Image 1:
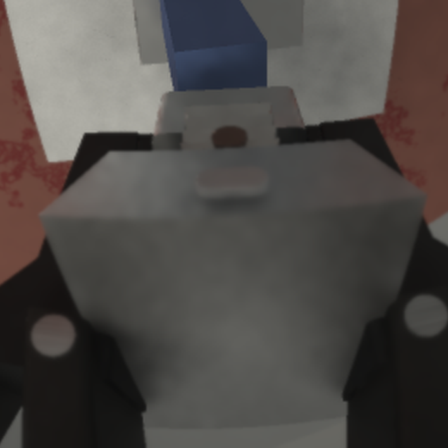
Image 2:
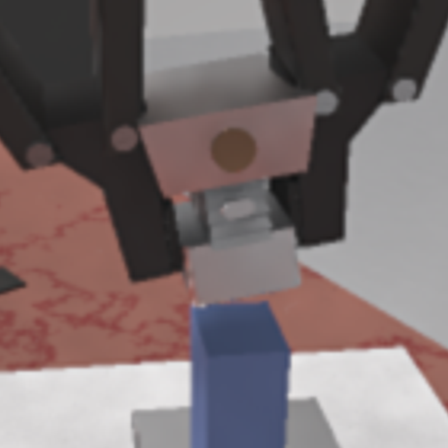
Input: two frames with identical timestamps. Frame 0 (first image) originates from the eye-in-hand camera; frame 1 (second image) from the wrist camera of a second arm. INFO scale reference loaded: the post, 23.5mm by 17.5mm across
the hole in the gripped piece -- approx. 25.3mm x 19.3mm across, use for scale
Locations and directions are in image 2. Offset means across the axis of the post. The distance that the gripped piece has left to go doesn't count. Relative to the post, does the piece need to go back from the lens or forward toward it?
Back from the lens, 3.0 mm.

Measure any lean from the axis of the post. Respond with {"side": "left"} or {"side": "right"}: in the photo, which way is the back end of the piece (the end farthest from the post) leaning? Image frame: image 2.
{"side": "left"}

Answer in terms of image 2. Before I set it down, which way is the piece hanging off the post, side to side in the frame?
Left
